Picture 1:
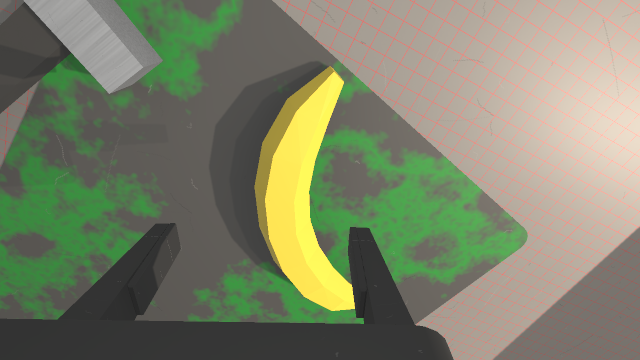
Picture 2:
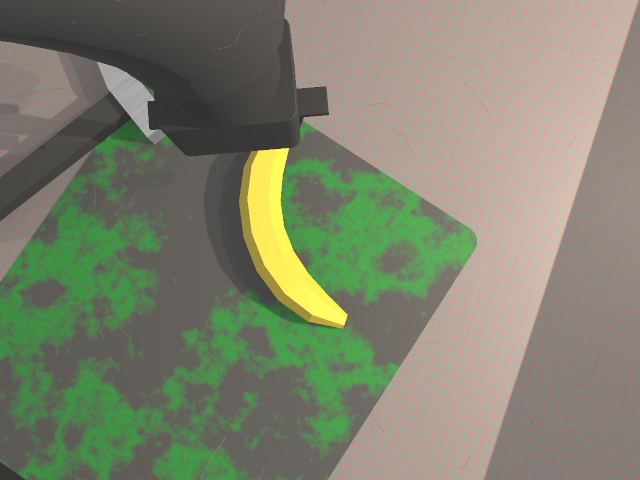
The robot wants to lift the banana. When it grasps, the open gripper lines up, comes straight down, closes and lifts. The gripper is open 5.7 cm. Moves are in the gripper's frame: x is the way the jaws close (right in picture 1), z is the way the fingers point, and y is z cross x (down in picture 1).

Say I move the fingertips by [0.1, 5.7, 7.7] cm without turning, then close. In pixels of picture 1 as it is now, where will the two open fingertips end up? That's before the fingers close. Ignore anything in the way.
[240, 236] and [332, 238]

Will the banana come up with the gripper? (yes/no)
no

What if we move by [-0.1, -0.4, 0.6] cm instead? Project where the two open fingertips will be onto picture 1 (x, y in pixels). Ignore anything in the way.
[181, 215] and [346, 219]

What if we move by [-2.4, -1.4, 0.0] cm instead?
[96, 198] and [277, 202]

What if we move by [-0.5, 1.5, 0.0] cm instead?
[172, 270] and [332, 273]

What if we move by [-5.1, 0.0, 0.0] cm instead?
[23, 232] and [195, 236]

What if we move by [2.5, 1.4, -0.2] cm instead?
[255, 273] and [416, 276]

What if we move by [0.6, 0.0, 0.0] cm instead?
[197, 236] and [366, 239]

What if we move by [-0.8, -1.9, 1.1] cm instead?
[159, 169] and [327, 173]
